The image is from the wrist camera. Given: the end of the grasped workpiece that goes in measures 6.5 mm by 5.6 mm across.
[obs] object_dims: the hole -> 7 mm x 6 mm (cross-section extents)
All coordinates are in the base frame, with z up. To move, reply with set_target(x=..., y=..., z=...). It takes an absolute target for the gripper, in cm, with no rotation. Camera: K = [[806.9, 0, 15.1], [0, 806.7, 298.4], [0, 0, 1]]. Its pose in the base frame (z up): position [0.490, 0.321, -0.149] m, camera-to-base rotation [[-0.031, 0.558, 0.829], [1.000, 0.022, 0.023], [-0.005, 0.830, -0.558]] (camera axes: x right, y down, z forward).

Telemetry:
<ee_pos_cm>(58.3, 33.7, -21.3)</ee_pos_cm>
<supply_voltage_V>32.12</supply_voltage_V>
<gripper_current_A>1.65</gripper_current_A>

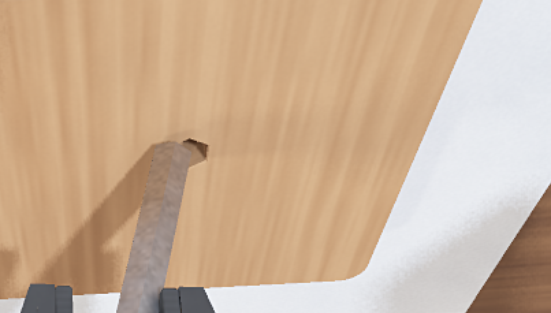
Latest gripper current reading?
1.65 A

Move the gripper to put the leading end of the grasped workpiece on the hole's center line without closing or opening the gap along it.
set_target(x=58.5, y=34.0, z=-21.3)
